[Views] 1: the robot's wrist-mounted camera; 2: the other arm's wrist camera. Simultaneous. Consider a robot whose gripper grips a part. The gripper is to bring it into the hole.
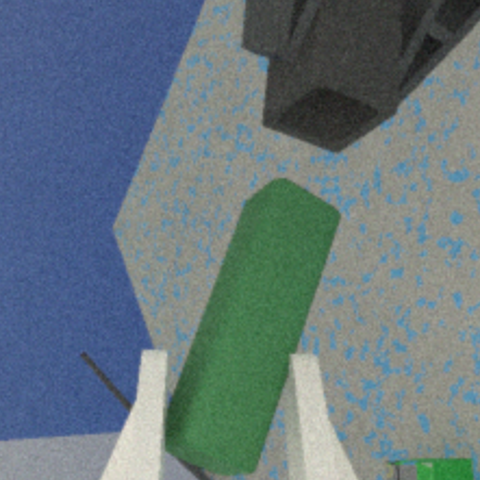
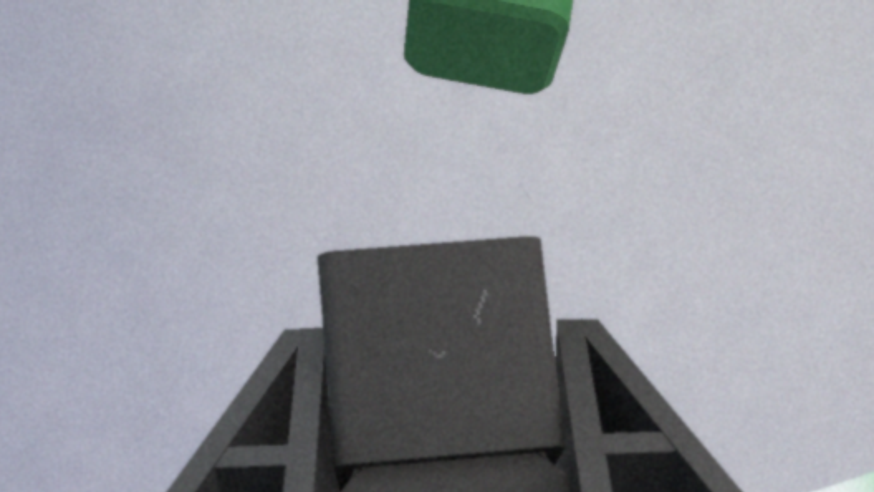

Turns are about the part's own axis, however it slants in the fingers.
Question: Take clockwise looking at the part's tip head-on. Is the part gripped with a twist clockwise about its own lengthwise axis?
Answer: no

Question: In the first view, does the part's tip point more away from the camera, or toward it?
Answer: away

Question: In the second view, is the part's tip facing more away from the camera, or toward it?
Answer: toward

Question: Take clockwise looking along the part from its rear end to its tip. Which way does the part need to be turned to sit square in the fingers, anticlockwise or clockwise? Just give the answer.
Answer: anticlockwise
